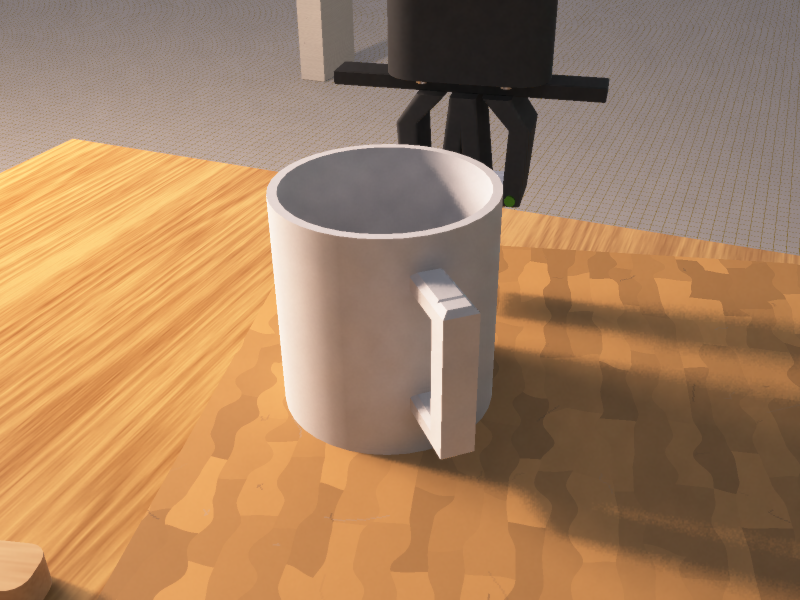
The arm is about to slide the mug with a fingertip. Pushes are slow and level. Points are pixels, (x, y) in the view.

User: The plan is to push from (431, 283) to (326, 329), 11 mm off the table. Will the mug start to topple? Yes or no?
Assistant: No
